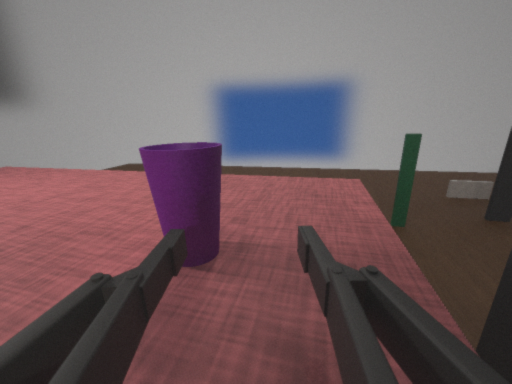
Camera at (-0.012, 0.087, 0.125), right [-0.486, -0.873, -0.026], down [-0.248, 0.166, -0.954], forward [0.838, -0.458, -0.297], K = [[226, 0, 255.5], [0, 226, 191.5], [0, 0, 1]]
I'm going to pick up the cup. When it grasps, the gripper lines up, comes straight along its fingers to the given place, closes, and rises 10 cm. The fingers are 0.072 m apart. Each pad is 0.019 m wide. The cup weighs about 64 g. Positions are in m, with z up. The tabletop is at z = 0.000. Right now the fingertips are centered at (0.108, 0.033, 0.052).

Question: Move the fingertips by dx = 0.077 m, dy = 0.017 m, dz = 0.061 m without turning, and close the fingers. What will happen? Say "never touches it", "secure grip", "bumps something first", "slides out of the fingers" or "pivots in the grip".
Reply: secure grip

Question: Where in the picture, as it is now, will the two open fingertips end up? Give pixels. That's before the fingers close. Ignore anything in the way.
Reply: (134, 141) and (222, 138)

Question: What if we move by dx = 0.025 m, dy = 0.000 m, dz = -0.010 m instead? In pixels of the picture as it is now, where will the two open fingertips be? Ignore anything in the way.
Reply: (180, 239) and (276, 237)

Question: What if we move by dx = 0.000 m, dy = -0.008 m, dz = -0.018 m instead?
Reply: (201, 262) and (305, 259)

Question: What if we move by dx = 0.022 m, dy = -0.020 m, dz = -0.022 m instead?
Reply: (209, 247) and (299, 245)

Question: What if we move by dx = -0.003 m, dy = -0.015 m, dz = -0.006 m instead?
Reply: (210, 246) and (317, 243)

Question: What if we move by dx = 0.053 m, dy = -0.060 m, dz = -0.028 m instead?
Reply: (238, 227) and (310, 225)

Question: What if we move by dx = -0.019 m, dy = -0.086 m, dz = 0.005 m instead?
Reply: (308, 216) and (405, 213)

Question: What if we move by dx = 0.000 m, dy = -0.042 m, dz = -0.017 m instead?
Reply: (245, 247) and (340, 244)

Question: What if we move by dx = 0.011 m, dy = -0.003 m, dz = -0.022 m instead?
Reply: (191, 261) and (290, 258)
